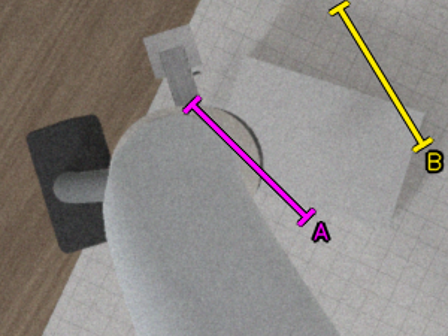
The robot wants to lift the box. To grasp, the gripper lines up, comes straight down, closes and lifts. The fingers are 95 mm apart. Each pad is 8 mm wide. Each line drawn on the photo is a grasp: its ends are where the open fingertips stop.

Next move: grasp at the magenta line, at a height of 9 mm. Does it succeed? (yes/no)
no
